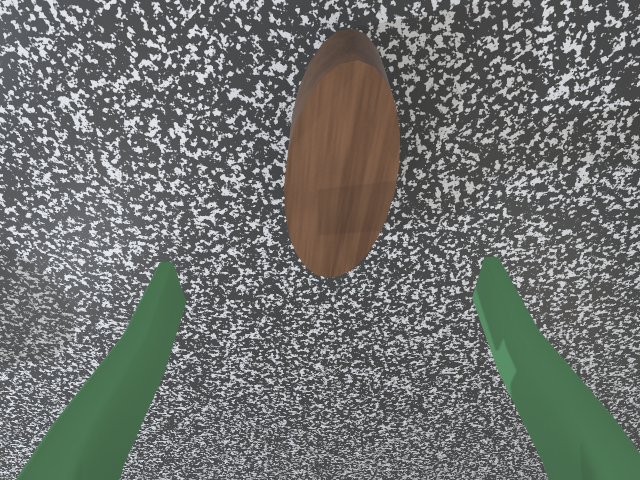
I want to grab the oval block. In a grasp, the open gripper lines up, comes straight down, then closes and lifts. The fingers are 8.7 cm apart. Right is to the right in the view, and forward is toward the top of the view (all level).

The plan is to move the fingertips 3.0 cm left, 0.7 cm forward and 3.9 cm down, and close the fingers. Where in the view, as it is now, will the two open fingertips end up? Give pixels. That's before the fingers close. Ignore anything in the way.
[118, 187] and [366, 182]

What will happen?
A finger hits the oval block on the way in.
